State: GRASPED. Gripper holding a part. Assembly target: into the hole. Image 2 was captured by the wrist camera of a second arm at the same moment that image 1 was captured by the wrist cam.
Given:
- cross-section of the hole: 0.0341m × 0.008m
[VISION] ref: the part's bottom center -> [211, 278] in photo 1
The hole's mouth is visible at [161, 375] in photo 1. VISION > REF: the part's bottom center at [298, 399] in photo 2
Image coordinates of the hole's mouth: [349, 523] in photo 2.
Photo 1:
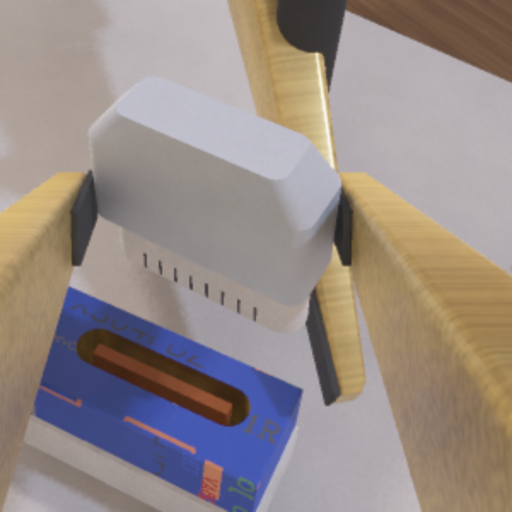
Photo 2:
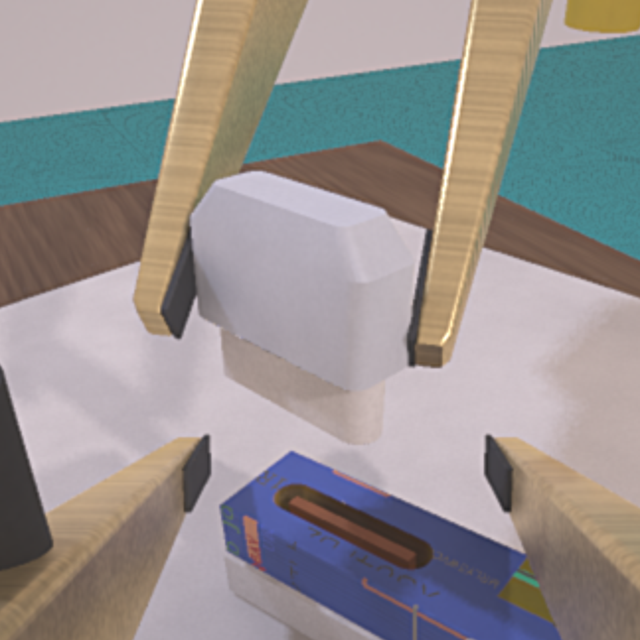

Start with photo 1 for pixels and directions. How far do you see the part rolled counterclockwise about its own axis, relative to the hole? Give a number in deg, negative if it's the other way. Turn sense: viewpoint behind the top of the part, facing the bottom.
-6
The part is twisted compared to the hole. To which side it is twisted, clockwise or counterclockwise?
Clockwise
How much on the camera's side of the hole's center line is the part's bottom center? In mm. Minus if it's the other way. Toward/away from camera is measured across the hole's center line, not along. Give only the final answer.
-1.0
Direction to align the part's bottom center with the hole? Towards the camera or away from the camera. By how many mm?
towards, 1.0 mm
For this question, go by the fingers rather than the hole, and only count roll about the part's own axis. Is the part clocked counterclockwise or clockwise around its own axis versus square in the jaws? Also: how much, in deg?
clockwise, 31 deg
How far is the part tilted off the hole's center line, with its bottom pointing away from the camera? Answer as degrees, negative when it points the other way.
2
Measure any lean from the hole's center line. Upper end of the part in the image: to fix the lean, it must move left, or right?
right
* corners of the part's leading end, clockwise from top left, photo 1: [139, 222], [314, 305], [291, 341], [113, 252]
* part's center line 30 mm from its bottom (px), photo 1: [211, 146]
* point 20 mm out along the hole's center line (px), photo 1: [164, 305]
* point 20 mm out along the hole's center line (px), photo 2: [344, 433]
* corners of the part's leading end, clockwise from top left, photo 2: [215, 371], [248, 356], [391, 430], [358, 451]
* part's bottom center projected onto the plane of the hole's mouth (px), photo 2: [309, 521]
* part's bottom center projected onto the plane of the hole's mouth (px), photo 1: [202, 373]
